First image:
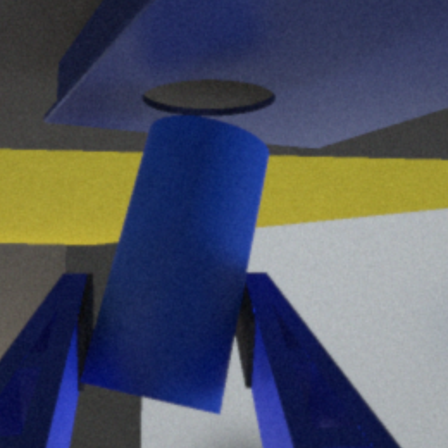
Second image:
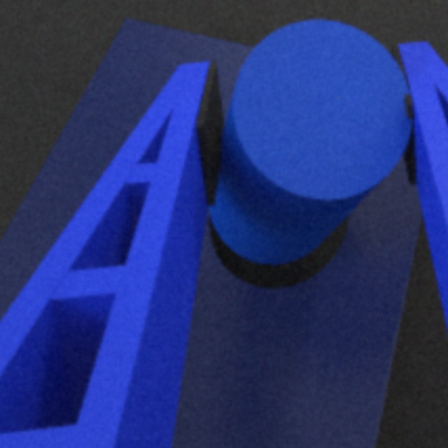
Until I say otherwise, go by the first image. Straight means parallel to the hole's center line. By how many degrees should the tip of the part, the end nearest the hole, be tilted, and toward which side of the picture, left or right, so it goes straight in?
12° to the left
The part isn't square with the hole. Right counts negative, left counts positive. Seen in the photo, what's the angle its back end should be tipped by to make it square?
-12°
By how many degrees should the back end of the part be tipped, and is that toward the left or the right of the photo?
12°, toward the right.
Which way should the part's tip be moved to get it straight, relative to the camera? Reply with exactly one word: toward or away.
toward
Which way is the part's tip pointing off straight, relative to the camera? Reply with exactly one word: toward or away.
away
